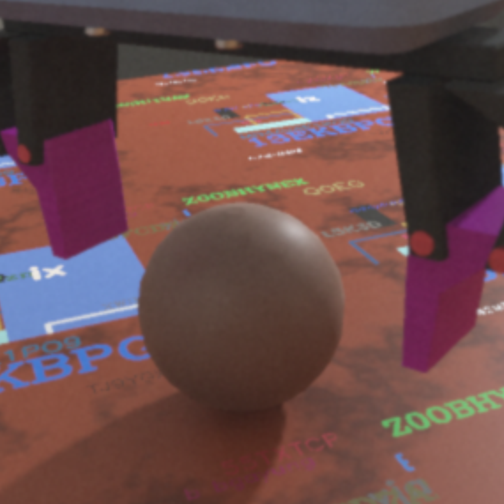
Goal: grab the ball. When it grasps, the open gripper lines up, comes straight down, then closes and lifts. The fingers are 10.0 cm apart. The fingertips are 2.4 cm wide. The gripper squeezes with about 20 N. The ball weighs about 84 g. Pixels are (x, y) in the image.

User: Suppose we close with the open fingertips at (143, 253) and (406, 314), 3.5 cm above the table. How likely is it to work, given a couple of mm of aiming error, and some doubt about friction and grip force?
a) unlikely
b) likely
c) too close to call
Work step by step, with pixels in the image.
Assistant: Way in: clear.
The fingers overlap it by 3.0 cm from their tips.
Width at the pads: 6.3 cm
Once gripped, the pads press on it about 15° from head-on.
Weight: about 84 g
Center of mass: (241, 307), 1.4 cm horizontally from the middle of where it's gripped
The pads can hold that.
Answer: b
